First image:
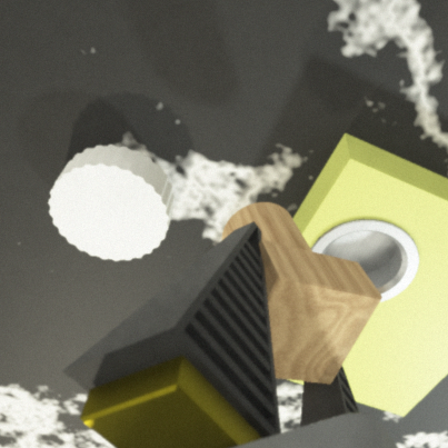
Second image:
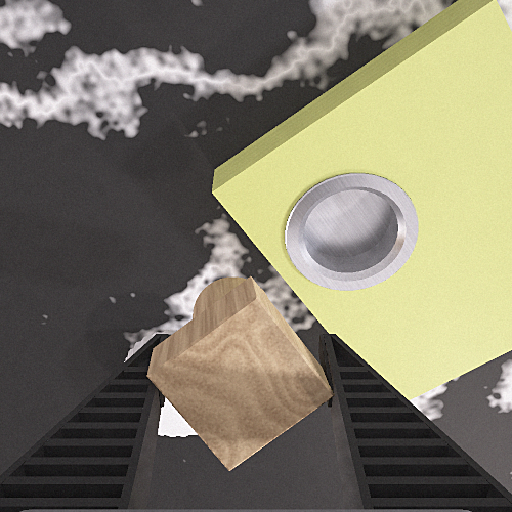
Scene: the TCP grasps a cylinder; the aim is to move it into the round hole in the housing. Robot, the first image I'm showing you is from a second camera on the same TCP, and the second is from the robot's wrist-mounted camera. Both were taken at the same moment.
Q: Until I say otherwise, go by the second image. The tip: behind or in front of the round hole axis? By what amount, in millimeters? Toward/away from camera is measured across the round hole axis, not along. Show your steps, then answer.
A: The second image: tip at (232, 315), round hole at (351, 236)
The first image: tip at (258, 235), round hole at (362, 265)
Let g be the gap along the axis, d the offset away from the second image's camera, and s the offset to the right in the second image
s ≈ -38.8 mm
In the second image it looks 11.6 mm out along the axis: 0.5 g + 0.84 d + 0.19 s = 11.6
In the first image it looks -31.0 mm across the axis (right is positive): -0.91 d + 0.41 s = -31.0
Solving: g = 10.1 mm, d = 16.6 mm
=> 16.6 mm behind
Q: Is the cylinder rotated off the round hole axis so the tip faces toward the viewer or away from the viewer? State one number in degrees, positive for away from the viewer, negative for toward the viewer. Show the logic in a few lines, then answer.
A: If it were straight, the cylinder would be seen about 36° from end-on
It's seen about 19° from end-on
Its rear end leans 36 - 19 = 17° toward the viewer, so its tip points away from the viewer
=> 17
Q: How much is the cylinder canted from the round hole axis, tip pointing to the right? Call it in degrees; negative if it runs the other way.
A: -6
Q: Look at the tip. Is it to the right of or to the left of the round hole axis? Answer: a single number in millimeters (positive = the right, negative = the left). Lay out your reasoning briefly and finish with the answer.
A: Tip at (232, 315), round hole at (351, 236)
Gap along the axis ≈ 9.7 mm
Pushed straight in, it lands at (233, 296)
Its miss has a component of 125.4 px to the left
Scale that way ≈ 3.23 px/mm
Offset = 125.4 / 3.23 = 38.8 mm
=> -38.8
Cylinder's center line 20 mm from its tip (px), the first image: (276, 270)
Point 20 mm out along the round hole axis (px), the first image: (369, 305)
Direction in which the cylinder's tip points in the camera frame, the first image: [-0.28, -0.48, 0.83]
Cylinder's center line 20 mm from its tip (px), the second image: (236, 339)
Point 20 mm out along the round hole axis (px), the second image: (363, 271)
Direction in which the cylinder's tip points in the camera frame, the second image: [-0.07, -0.20, 0.98]
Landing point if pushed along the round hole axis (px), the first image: (259, 217)
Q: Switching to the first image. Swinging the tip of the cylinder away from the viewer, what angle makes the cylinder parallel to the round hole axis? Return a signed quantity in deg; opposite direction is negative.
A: -3
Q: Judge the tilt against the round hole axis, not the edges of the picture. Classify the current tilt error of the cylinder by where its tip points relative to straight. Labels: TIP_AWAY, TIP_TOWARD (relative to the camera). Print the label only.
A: TIP_AWAY
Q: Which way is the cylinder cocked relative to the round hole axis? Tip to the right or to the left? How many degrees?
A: 17° left
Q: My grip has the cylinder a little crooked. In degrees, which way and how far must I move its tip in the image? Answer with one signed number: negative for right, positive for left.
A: -17°
